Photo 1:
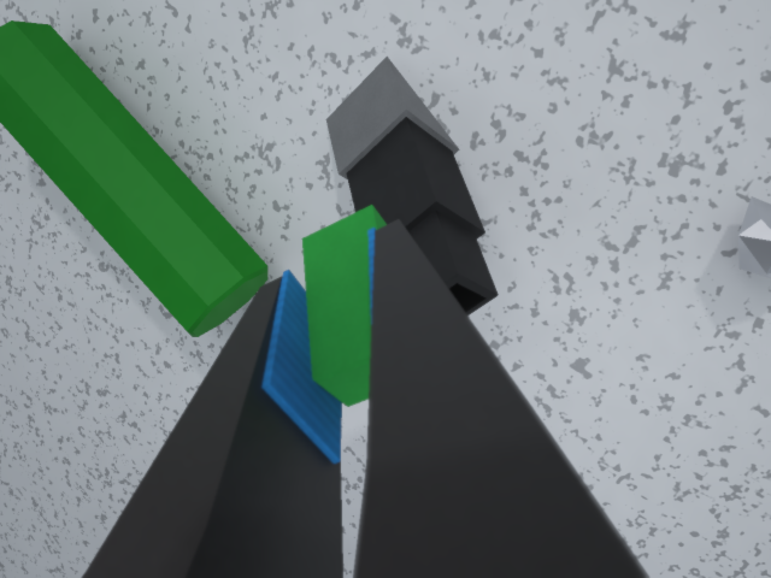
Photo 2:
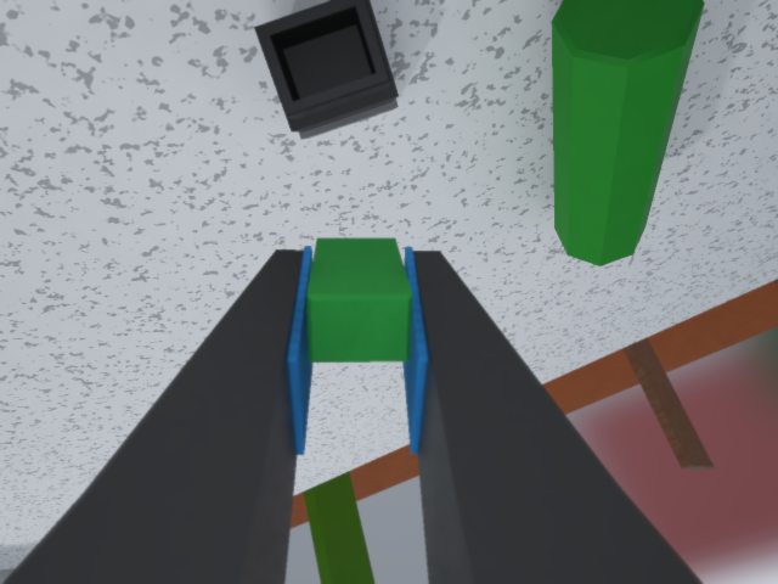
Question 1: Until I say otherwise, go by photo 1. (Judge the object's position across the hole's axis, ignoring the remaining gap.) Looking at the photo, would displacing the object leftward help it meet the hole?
No
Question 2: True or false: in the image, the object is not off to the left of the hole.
False
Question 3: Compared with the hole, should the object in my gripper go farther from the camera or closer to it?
It should go farther from the camera.
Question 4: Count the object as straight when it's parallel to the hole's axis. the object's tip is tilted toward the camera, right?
no
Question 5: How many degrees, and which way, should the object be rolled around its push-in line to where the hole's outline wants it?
19° counterclockwise.
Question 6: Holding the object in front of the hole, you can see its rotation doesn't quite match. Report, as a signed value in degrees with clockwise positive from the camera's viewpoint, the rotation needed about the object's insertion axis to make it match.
-19 degrees
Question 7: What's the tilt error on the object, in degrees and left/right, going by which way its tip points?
2° right
